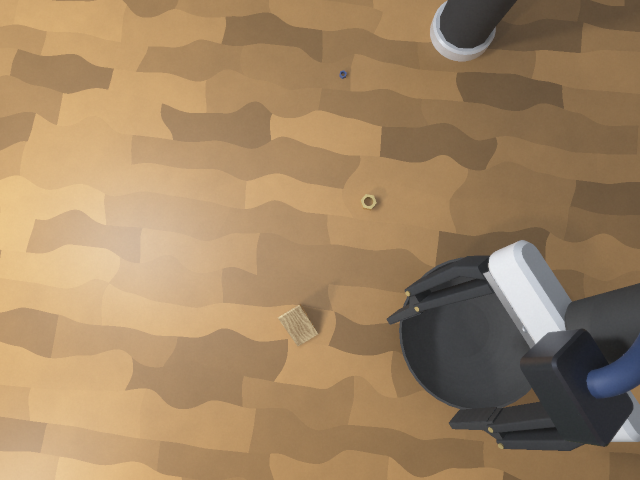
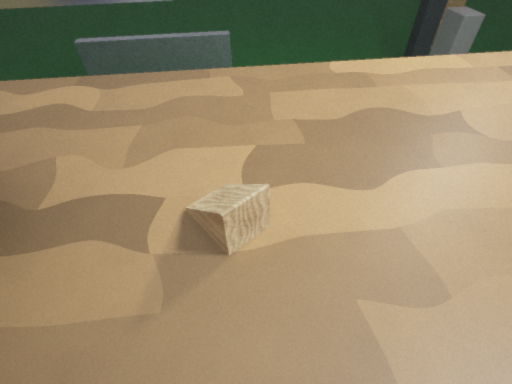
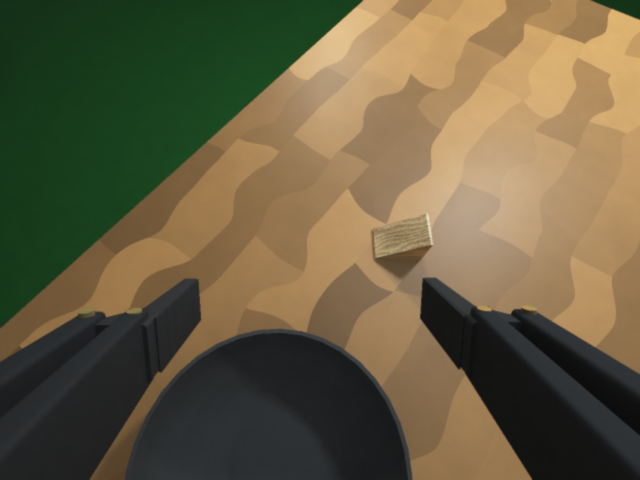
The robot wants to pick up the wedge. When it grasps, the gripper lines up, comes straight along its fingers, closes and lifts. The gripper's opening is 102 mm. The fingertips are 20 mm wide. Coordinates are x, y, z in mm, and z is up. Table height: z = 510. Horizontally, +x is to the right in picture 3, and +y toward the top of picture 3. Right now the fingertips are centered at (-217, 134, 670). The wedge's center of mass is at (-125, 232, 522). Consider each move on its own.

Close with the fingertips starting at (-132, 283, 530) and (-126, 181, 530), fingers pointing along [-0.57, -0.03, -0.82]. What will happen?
It's held firmly, and lifts cleanly.

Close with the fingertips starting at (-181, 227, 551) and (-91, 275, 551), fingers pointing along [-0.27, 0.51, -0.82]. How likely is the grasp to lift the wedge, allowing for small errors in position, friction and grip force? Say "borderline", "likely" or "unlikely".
unlikely

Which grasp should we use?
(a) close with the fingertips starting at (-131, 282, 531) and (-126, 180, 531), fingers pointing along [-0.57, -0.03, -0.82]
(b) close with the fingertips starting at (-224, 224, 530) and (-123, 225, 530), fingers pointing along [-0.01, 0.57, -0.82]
(a)

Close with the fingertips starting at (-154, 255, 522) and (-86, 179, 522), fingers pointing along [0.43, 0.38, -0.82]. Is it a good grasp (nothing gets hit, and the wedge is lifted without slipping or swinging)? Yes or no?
No

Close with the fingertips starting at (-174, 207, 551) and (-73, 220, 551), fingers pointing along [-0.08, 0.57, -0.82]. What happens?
The fingers miss it, and close on air.
